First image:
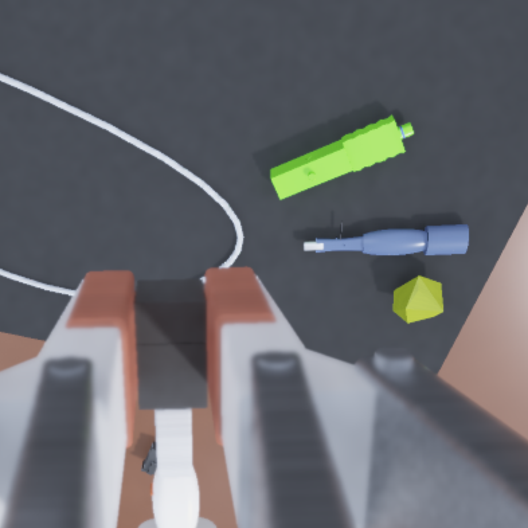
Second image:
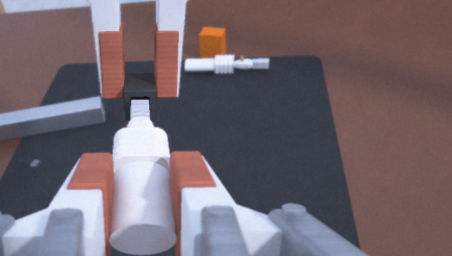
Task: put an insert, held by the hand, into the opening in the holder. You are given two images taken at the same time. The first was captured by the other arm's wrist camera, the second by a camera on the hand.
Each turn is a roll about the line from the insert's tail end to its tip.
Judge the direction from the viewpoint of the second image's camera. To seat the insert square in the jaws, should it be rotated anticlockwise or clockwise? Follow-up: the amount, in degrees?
0 deg

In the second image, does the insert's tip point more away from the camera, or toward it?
Away

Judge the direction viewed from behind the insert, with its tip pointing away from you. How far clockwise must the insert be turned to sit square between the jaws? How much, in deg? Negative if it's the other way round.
0
